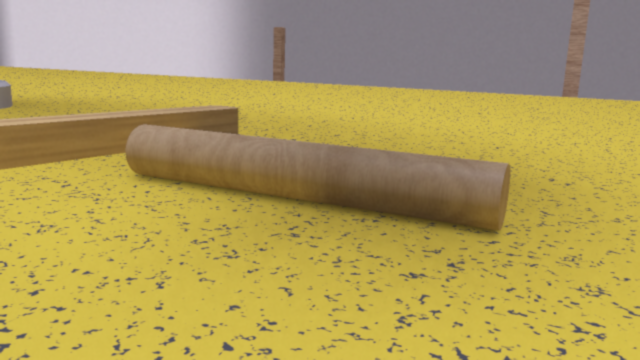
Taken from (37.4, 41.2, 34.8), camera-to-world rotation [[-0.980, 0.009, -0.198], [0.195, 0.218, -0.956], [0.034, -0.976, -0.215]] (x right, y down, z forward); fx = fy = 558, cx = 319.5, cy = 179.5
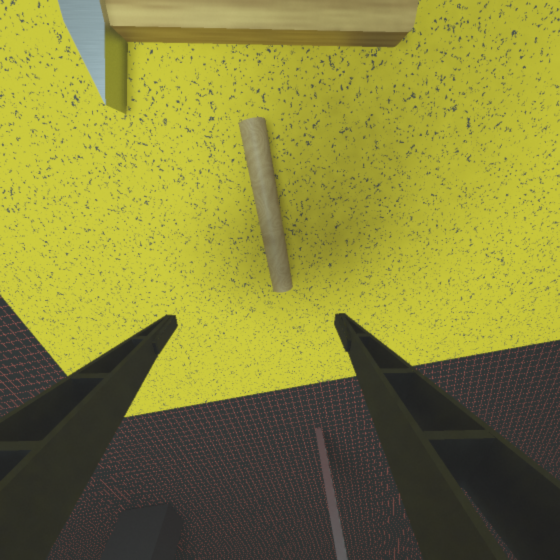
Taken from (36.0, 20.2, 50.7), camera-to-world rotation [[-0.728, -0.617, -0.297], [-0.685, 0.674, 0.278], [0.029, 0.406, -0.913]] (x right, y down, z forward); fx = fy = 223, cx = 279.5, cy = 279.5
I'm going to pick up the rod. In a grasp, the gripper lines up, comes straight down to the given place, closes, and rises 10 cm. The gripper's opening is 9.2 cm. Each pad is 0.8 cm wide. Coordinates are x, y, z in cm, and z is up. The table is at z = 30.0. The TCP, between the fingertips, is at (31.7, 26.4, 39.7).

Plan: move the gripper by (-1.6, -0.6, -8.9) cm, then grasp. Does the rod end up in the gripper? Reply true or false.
true
